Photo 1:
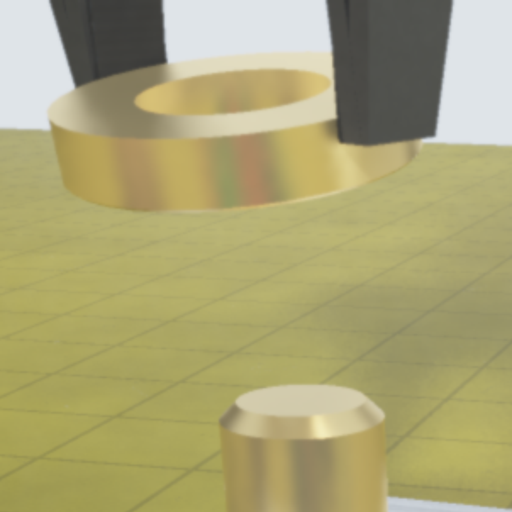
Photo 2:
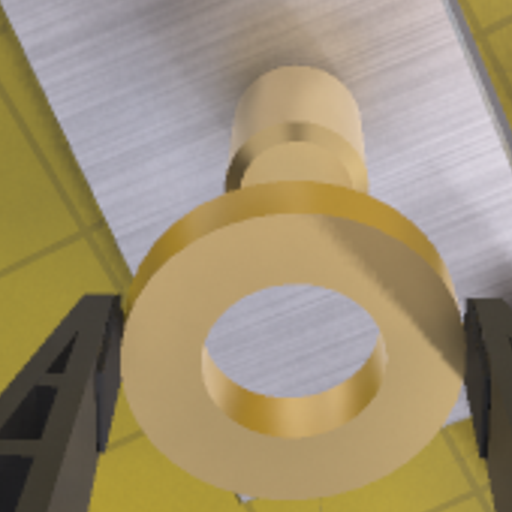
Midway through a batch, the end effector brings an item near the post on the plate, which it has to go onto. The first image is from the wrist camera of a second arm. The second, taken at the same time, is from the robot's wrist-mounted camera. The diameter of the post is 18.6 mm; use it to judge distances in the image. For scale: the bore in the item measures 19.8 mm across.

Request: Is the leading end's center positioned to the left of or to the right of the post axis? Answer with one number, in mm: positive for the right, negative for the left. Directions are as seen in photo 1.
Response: -4.3

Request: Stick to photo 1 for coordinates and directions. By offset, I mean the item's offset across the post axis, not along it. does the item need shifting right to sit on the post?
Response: yes

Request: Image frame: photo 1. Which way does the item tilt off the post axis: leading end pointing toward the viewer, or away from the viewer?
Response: away

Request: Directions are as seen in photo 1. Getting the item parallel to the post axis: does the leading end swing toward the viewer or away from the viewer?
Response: toward

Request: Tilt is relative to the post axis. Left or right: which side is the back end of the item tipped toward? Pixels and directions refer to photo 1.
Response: Left

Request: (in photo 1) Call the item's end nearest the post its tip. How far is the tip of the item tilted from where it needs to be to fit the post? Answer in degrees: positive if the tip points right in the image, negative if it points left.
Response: +5°

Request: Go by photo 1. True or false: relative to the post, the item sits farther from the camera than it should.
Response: False

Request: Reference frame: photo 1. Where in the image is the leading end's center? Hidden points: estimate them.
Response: x=245, y=159

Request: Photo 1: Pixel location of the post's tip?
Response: x=301, y=399

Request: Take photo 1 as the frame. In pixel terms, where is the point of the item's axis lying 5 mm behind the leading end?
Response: x=237, y=110

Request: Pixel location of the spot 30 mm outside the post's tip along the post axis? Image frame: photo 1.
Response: x=284, y=119

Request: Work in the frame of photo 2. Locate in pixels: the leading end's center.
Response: x=291, y=324

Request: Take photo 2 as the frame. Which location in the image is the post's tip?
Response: x=296, y=196

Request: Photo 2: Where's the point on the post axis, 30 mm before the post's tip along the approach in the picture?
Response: x=296, y=296

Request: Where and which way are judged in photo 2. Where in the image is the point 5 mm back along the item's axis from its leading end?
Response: x=293, y=352

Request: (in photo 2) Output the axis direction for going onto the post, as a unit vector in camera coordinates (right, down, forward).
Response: [0.02, -0.23, 0.97]

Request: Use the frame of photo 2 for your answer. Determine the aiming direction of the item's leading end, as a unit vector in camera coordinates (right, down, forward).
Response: [-0.03, -0.39, 0.92]

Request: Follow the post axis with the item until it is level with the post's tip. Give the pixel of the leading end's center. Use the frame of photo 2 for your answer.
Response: x=292, y=233

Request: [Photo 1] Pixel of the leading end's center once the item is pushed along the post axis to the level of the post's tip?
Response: x=262, y=407
